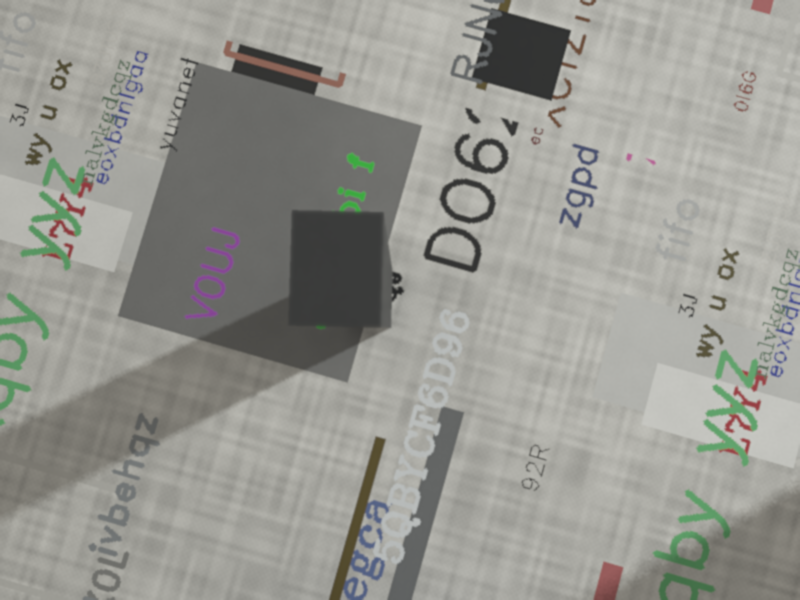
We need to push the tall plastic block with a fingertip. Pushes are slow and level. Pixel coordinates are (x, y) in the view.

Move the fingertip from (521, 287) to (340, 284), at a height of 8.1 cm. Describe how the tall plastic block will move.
It starts to tip over.

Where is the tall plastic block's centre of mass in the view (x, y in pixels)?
(358, 288)
